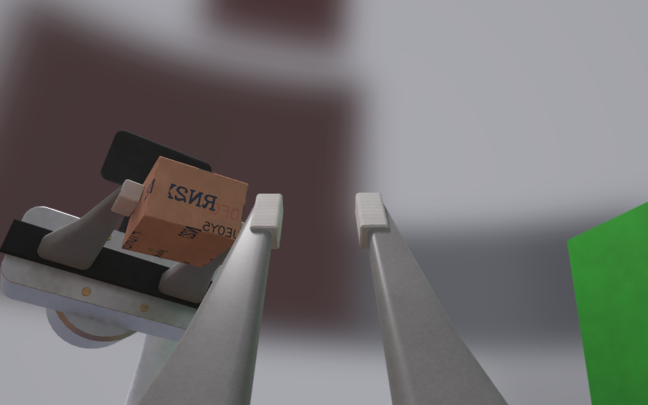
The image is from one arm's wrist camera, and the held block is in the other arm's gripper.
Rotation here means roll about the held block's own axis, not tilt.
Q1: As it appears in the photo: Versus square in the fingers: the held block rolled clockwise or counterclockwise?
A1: counterclockwise
